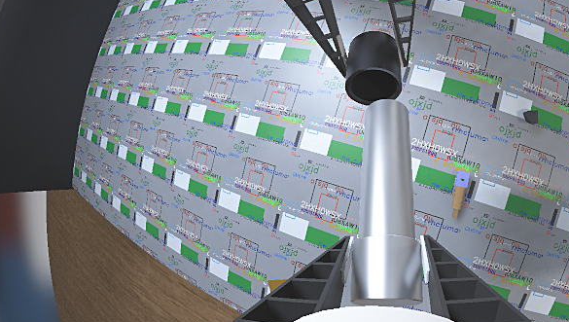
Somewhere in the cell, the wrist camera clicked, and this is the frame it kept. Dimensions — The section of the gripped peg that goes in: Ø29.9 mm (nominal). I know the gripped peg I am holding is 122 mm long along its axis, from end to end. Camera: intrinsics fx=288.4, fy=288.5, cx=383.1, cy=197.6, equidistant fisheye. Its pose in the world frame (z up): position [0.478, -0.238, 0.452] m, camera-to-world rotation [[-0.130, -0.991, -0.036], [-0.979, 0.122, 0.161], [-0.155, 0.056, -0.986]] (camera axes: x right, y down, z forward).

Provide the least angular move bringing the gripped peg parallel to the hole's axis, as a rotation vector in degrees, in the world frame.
[0, -6, 0]
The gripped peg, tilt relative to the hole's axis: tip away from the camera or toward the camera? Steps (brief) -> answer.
If it were straight, the gripped peg would be seen about 52° from end-on
It's seen about 46° from end-on
Its back end leans 52 - 46 = 6° toward the camera, so its tip points away from the camera
Final answer: away
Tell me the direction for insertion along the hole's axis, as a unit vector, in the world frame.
[0.91, -0.04, -0.41]
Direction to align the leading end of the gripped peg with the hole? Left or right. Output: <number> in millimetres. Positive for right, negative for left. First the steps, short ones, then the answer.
Tip at (386, 114), hole at (373, 88)
Gap along the axis ≈ 10.6 mm
Pushed straight in, it lands at (386, 103)
Its miss has a component of 12.9 px right
Scale that way ≈ 1.47 px/mm
Offset = 12.9 / 1.47 = 8.8 mm
Final answer: -8.8
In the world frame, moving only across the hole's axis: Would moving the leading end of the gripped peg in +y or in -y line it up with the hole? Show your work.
Move right ≈ -8.8 mm, along [-0.12, -0.98, -0.16]
Move away from the camera ≈ -15.8 mm, along [-0.40, 0.20, -0.90]
y: -8.8 × -0.98 + -15.8 × 0.2 = 5.5 mm
Final answer: +y
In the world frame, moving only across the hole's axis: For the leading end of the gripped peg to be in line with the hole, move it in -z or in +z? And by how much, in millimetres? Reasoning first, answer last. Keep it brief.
Move right ≈ -8.8 mm, along [-0.12, -0.98, -0.16]
Move away from the camera ≈ -15.8 mm, along [-0.40, 0.20, -0.90]
z: -8.8 × -0.16 + -15.8 × -0.9 = 15.6 mm
Final answer: 15.6 mm +z
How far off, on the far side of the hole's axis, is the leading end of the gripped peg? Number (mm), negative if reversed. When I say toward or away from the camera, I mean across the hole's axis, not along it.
15.8
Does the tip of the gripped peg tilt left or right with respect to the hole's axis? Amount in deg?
1° right
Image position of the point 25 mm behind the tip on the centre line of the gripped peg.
(386, 143)
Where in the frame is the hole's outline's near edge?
(373, 71)
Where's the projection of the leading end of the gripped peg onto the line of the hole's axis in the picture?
(373, 100)
